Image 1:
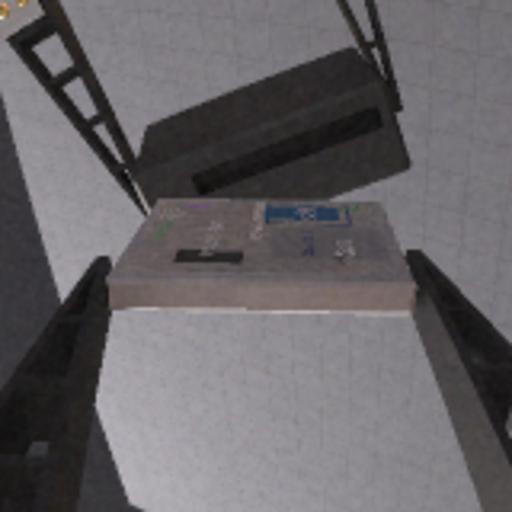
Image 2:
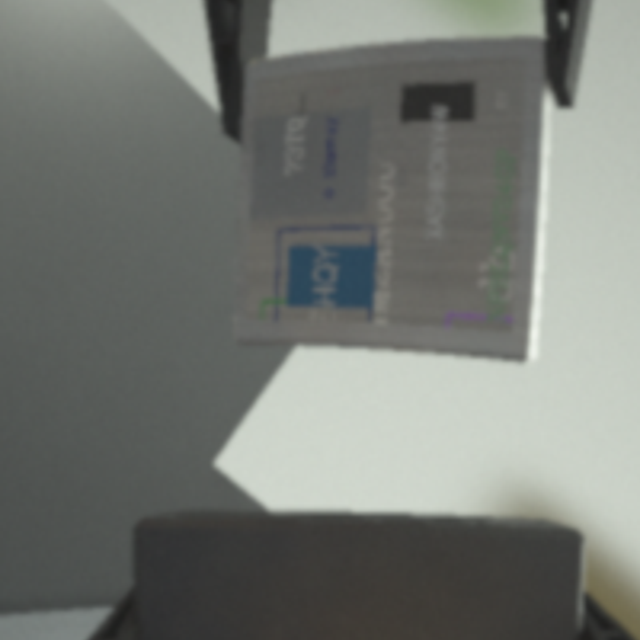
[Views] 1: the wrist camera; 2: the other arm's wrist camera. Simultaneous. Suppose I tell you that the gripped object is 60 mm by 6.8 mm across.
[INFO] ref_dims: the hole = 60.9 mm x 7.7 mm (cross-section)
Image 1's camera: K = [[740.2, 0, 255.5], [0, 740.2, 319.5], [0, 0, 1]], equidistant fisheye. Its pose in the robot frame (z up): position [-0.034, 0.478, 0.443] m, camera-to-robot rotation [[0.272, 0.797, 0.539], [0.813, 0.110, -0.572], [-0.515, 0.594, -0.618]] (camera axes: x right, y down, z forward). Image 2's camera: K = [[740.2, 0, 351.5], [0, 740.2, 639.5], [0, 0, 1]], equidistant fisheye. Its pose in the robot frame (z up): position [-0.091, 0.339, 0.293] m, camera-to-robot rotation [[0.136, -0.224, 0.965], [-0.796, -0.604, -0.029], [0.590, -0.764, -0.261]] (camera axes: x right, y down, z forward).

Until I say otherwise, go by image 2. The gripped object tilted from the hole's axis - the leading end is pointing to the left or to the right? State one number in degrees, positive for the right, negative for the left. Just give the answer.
-1
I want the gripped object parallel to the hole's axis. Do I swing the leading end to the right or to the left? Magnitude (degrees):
Right, 1°
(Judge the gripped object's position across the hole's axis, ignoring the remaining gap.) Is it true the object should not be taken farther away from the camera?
Yes
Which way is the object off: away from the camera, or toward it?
away
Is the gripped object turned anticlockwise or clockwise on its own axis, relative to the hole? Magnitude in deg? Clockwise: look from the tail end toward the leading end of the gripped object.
Clockwise, 21°
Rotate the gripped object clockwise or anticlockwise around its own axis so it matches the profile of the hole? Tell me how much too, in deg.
Anticlockwise, 21°
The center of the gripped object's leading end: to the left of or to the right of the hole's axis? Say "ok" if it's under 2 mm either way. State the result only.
Right
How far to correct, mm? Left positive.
8.9 mm
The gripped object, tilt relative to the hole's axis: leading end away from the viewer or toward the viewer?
Away
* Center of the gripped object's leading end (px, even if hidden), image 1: (269, 210)
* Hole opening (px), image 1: (286, 150)
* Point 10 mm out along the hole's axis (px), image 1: (289, 162)
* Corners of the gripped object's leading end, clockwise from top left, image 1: (161, 201), (378, 204), (377, 221), (161, 218)
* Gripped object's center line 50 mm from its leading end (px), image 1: (261, 276)
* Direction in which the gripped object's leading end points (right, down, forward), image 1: [0.05, -0.41, 0.91]
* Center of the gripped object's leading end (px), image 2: (375, 349)
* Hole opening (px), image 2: (325, 516)
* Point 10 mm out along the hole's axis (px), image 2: (325, 463)
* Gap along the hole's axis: 32.2 mm
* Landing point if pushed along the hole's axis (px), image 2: (371, 516)
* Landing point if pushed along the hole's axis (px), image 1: (262, 166)
